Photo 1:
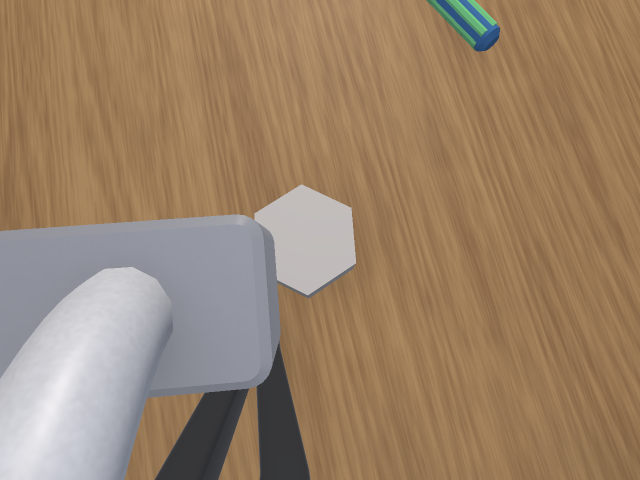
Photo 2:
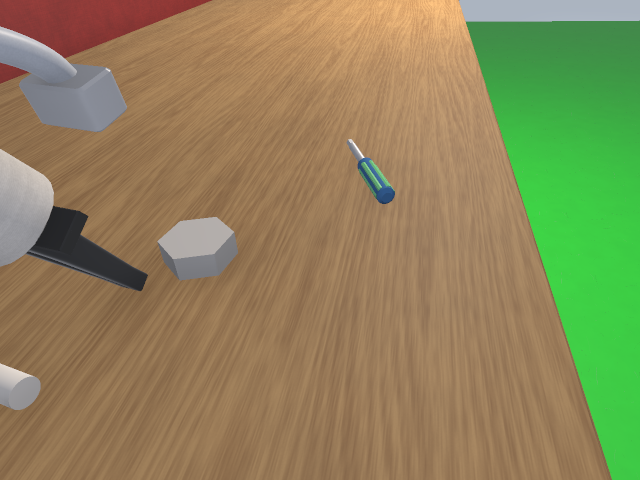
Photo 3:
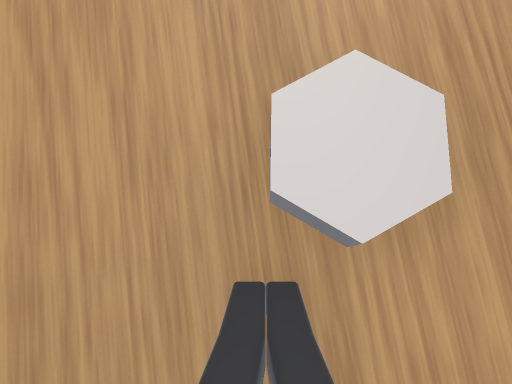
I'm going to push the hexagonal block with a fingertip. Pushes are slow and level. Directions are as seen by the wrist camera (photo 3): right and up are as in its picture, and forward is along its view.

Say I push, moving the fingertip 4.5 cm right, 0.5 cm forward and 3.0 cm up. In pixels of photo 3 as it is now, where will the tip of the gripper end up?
(426, 188)

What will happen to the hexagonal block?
It slides, and turns counterclockwise by about 50° (seen from above).
